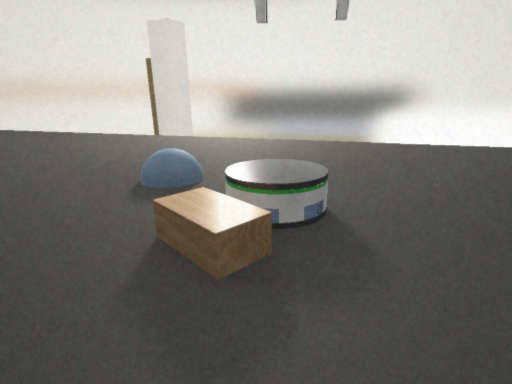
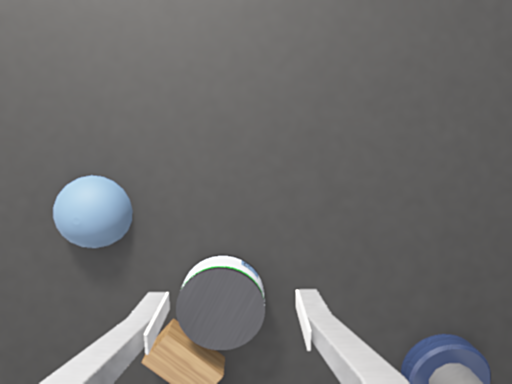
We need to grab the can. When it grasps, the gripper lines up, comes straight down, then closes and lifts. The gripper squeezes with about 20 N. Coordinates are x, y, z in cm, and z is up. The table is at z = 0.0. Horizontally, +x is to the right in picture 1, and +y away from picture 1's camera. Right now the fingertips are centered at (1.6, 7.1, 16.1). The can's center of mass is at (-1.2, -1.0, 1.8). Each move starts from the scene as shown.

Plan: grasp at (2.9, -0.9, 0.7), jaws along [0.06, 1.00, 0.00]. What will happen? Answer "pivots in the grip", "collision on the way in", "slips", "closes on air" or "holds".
slips

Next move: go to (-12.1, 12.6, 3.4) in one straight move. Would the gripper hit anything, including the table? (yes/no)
no

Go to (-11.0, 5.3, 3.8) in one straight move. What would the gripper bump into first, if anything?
Nothing

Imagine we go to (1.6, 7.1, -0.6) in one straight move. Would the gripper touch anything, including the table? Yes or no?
Yes
